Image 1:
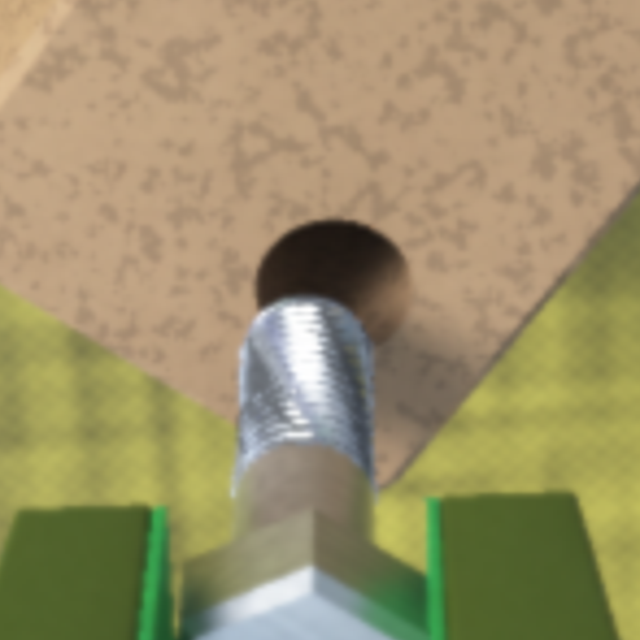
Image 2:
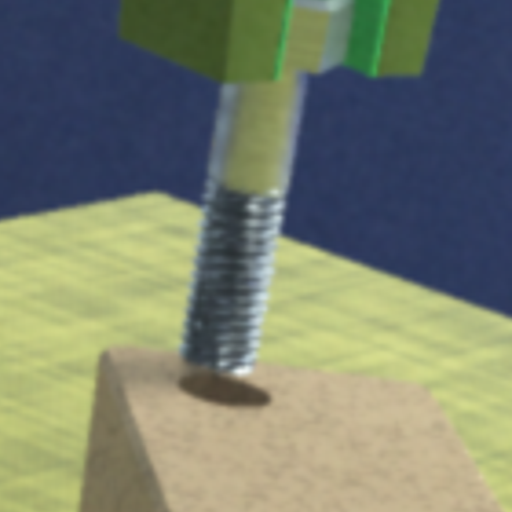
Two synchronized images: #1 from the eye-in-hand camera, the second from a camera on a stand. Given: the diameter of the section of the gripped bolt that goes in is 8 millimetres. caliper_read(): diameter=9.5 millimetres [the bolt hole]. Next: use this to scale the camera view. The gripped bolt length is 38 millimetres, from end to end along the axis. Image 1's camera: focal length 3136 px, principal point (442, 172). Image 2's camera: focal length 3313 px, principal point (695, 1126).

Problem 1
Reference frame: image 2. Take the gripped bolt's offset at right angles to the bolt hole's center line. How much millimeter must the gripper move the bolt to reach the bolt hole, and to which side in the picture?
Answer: 1.3 mm to the right

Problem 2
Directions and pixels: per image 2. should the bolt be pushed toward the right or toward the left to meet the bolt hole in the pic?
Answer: toward the right

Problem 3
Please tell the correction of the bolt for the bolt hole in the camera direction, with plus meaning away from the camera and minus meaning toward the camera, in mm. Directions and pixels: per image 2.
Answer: -3.5 mm

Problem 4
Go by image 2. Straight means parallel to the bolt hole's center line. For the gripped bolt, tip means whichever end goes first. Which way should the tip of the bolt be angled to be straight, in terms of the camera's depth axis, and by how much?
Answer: Toward the camera, 2°

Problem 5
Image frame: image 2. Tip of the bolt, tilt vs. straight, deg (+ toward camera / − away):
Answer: -2°

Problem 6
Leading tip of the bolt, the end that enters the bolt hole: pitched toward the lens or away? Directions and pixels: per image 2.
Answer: Away
